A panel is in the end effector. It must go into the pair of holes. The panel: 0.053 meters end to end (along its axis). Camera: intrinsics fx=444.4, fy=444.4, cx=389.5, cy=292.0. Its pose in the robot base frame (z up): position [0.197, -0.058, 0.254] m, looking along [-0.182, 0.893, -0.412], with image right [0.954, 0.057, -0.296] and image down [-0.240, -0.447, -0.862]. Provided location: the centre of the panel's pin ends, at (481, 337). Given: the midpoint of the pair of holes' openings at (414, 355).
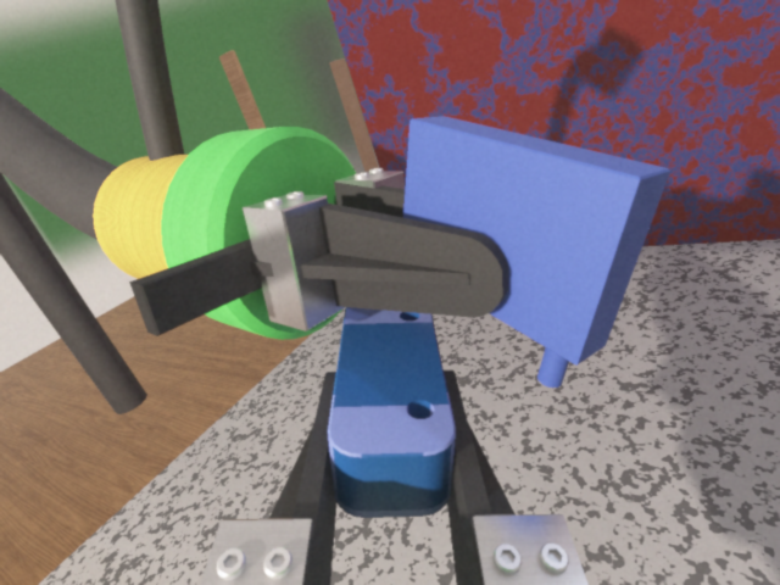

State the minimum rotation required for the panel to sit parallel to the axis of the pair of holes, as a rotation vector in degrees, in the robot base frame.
[-3, -4, 1]
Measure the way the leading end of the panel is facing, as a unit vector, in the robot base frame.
[-0.35, 0.07, -0.94]
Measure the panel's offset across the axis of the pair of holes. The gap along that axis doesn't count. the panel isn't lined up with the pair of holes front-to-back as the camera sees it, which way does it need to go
forward, toward the camera
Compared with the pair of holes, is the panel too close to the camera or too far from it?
Too far
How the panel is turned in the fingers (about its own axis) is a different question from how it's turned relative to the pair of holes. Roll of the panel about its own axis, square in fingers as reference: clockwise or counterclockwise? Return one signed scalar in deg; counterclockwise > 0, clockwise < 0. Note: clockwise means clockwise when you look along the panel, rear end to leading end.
-16
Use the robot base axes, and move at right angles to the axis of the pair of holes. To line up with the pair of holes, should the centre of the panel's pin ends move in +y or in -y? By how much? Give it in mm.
1 mm -y
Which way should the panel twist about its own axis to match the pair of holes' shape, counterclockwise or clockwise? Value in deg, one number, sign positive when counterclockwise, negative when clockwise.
-37
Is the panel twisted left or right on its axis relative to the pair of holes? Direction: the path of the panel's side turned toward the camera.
right
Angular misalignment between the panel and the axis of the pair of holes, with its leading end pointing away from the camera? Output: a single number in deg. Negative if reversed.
2
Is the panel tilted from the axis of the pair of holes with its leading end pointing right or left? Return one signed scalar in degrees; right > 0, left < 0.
-4
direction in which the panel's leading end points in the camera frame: [-0.05, 0.86, 0.51]
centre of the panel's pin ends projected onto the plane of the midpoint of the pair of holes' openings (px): (479, 354)
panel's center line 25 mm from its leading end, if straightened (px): (489, 253)
